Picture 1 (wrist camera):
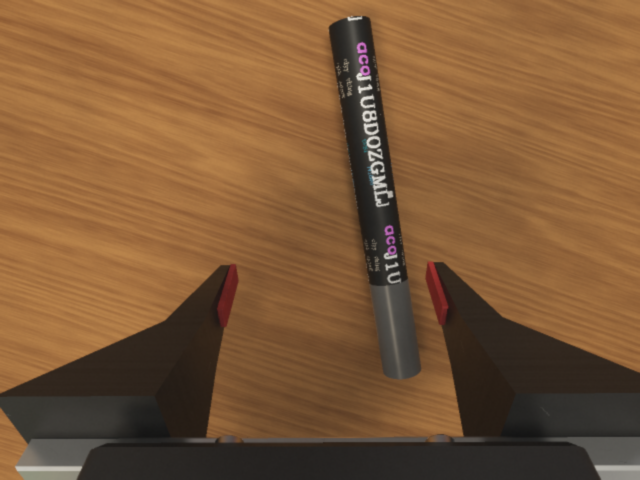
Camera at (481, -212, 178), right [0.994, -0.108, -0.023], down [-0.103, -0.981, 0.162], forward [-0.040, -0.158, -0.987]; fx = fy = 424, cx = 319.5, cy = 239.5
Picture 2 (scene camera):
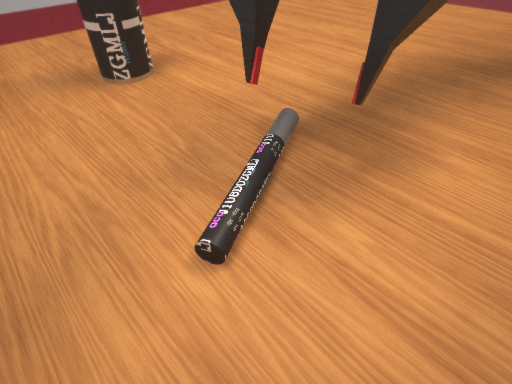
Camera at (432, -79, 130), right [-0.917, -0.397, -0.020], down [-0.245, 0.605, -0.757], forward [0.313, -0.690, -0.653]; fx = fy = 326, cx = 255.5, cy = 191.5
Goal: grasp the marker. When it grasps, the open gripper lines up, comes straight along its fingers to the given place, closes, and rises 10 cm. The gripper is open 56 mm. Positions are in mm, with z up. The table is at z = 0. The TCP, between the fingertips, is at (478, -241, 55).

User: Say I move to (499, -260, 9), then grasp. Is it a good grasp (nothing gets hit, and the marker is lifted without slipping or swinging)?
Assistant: Yes.

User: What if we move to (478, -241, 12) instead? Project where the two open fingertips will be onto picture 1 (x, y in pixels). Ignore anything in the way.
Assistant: (261, 246) and (401, 244)

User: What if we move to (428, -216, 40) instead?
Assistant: (89, 201) and (258, 198)
